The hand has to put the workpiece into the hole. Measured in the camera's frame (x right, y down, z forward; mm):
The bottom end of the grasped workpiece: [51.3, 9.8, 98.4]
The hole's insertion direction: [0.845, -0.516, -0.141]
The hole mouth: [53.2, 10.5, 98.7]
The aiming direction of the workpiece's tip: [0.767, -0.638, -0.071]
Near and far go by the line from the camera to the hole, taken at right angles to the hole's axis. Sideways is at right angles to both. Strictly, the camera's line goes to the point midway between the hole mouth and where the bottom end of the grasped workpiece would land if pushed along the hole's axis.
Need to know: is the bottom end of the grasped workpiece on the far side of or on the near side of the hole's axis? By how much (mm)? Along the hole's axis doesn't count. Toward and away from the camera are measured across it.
near side, 0.9 mm

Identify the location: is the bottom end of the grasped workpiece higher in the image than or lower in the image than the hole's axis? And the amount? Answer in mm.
higher, 1.4 mm

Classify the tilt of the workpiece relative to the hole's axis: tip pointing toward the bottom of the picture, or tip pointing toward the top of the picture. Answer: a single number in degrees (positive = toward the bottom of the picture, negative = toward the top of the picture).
-9.2

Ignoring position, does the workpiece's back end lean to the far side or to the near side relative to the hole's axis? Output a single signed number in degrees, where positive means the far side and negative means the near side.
-1.0
